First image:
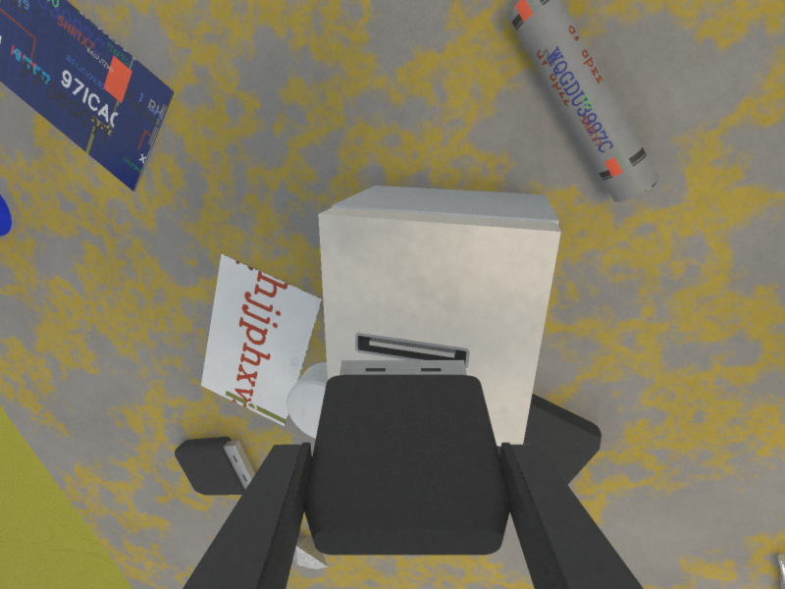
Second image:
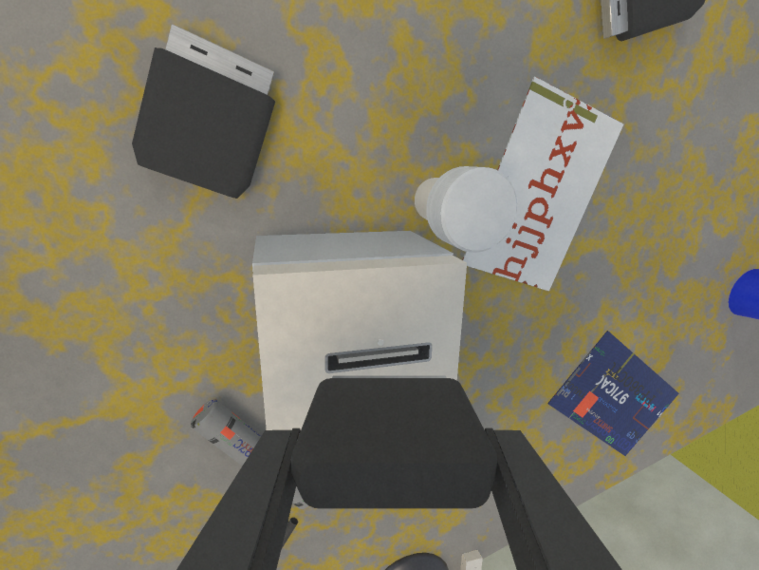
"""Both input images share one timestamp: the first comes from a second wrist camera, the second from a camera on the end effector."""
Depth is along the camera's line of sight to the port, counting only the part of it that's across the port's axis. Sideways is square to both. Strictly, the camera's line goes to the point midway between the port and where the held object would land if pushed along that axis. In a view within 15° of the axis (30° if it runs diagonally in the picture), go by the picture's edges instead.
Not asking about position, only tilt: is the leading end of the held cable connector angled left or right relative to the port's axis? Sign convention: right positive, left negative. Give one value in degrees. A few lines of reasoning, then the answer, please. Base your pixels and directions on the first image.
Leading end at (402, 366)
30 mm back along its center line: (405, 462)
If it were straight, that would be at (368, 442)
The difference has a component of 42.7 px right
At about 4.79 px/mm, that's 42.7 / 4.79 = 8.9 mm
Its back end leans asin(8.9 / 30) = 17° that way, so its leading end points left
Answer: -17
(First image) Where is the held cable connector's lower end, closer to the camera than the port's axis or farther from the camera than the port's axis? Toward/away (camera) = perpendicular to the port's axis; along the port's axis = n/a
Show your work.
The first image: leading end at (402, 366), port at (410, 350)
The second image: leading end at (389, 383), port at (380, 357)
Let g be the gap along the axis, d the offset away from the first image's camera, and s the offset to the right in the first image
s ≈ -0.1 mm
In the first image it looks 4.8 mm out along the axis: 0.54 g + 0.84 d = 4.8
In the second image it looks 7.7 mm out along the axis: 0.53 g - 0.6 d - 0.6 s = 7.7
Solving: g = 12.1 mm, d = -2.1 mm
Answer: Closer
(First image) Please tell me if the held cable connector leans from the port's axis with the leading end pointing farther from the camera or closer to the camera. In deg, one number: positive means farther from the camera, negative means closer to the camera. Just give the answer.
-4
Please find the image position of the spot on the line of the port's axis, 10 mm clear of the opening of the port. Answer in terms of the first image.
(402, 368)
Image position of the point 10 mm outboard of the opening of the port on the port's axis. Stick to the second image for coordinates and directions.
(389, 373)
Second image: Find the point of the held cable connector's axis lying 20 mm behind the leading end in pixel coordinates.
(391, 415)
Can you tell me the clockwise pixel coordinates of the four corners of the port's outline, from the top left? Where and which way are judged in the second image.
(327, 356), (429, 344), (428, 358), (328, 371)
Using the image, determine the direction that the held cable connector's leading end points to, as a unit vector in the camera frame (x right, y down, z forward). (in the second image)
[0.00, -0.15, 0.99]
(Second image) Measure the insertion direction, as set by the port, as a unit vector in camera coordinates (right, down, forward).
[-0.26, -0.30, 0.92]
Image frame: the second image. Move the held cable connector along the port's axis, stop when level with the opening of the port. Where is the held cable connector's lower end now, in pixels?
(378, 363)
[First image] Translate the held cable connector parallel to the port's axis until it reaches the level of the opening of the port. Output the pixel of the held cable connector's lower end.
(412, 344)
